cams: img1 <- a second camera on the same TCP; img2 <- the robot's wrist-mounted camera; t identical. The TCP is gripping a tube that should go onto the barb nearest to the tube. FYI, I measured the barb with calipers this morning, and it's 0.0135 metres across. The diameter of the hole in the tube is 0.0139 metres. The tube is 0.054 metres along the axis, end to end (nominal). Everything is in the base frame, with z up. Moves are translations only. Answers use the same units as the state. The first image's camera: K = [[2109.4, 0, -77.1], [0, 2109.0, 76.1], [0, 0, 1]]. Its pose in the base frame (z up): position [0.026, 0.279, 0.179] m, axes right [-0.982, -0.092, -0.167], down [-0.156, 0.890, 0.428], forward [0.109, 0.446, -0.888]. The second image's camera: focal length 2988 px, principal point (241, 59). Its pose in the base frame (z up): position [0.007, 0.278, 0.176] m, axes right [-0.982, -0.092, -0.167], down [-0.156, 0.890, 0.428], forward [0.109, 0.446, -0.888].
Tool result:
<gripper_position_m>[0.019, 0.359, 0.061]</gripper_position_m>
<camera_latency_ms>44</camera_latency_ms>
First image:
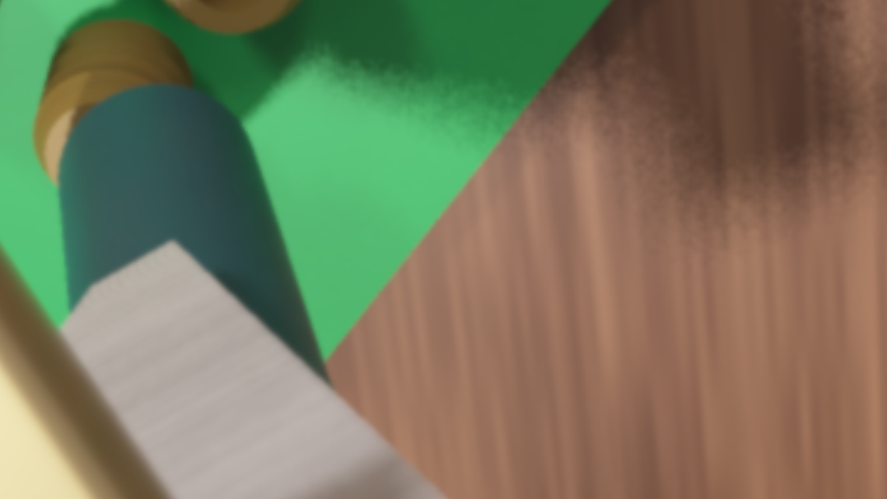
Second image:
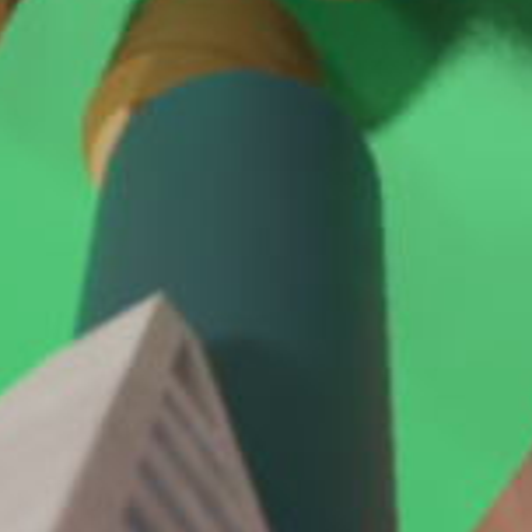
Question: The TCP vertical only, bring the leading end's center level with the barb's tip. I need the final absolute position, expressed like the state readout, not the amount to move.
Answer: [0.019, 0.359, 0.057]

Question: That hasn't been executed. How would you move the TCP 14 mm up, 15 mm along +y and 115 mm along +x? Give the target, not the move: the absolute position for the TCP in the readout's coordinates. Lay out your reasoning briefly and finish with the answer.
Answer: Now at [0.019, 0.359, 0.061]
Move by [0.115, 0.015, 0.014]
x: 0.019 + 0.115 = 0.134
y: 0.359 + 0.015 = 0.374
z: 0.061 + 0.014 = 0.075
Final answer: [0.134, 0.374, 0.075]
